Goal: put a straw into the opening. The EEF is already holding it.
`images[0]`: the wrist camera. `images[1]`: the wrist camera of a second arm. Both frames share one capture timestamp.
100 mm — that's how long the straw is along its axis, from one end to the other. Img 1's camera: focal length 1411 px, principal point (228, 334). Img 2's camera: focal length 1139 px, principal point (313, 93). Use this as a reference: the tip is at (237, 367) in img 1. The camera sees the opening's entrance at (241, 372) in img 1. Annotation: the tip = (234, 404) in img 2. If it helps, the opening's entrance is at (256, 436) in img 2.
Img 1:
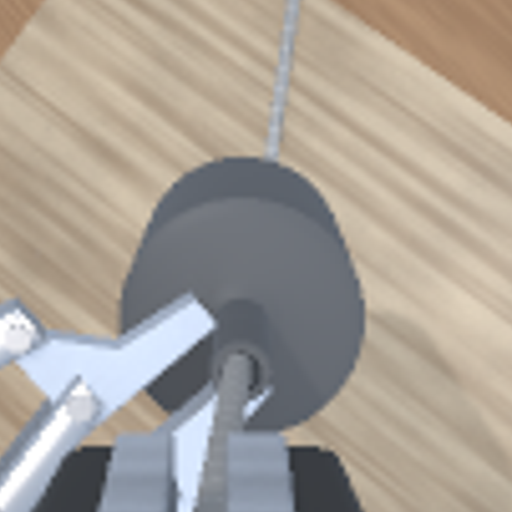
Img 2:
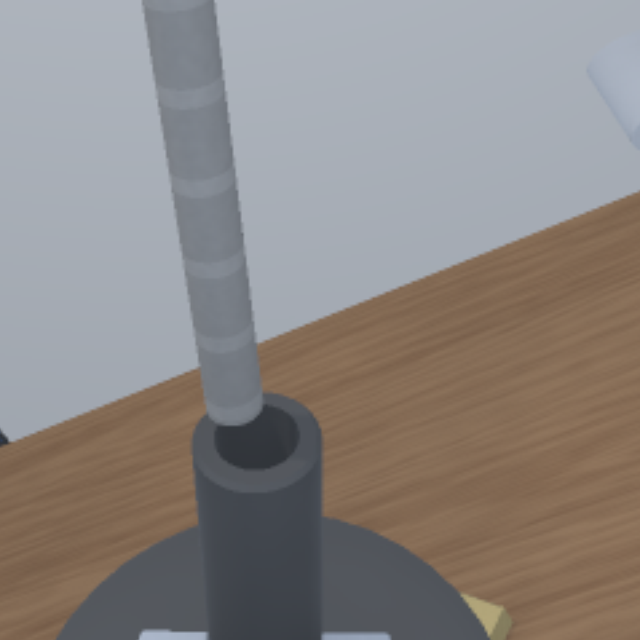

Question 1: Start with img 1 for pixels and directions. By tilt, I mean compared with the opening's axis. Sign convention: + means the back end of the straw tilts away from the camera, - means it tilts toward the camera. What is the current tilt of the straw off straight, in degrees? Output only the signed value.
-3.0
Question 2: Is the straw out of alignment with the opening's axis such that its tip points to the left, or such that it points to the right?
right
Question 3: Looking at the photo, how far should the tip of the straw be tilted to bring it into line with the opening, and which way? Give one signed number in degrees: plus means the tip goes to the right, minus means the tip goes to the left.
-1.8°
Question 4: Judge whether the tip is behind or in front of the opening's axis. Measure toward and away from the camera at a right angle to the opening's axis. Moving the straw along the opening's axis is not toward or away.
in front
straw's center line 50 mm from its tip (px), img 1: (222, 460)
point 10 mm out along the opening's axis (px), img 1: (241, 391)
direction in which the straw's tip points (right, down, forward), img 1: [0.04, -0.19, 0.98]
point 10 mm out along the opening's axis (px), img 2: (251, 331)
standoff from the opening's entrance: 2.6 mm
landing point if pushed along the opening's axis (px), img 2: (236, 430)
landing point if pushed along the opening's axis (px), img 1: (237, 363)
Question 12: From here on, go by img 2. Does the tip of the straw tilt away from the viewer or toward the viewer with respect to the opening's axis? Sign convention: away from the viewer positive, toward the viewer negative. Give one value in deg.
-0.9
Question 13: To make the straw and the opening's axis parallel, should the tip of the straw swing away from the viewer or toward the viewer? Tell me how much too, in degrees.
away, 0.9 degrees
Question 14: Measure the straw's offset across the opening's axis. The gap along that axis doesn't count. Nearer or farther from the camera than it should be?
farther
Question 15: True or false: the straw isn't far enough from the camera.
False
